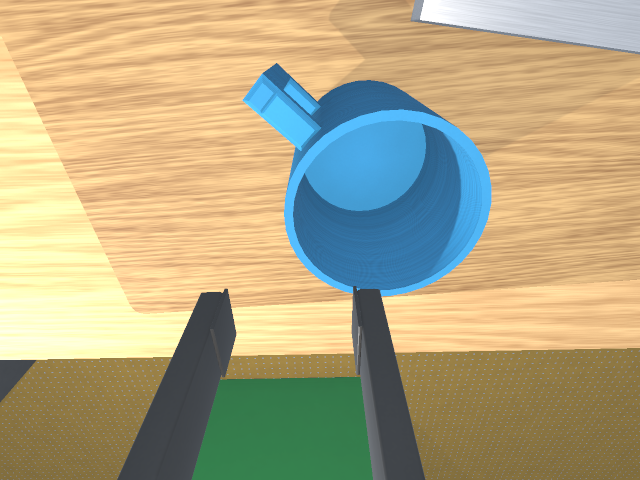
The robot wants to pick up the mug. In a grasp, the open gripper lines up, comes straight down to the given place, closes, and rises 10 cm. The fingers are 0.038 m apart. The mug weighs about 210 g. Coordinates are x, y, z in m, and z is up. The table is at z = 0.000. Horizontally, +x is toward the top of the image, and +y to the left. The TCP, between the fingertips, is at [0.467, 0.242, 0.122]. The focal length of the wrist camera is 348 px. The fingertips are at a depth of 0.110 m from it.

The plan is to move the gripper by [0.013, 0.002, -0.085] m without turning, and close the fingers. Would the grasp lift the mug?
Yes.

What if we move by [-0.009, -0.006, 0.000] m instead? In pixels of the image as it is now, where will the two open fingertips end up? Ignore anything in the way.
[254, 331] and [369, 329]

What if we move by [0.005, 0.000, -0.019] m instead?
[242, 263] and [348, 261]

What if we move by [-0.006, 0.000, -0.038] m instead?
[253, 259] and [343, 258]

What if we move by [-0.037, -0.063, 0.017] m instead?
[426, 430] and [541, 428]
